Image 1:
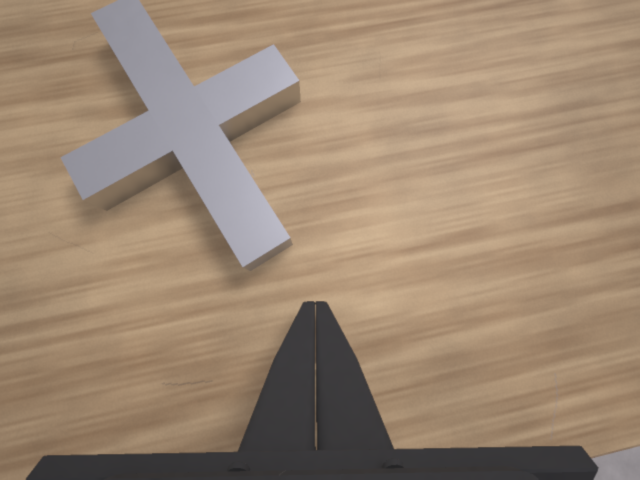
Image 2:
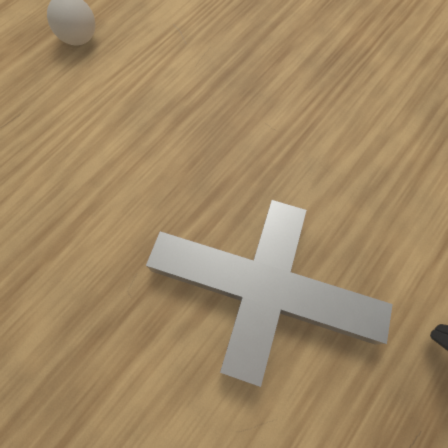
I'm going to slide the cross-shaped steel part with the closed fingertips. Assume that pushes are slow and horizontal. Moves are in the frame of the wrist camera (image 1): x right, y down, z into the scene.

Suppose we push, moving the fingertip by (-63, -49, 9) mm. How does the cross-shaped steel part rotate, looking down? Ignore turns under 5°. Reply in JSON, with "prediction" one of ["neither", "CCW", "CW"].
{"prediction": "CW"}
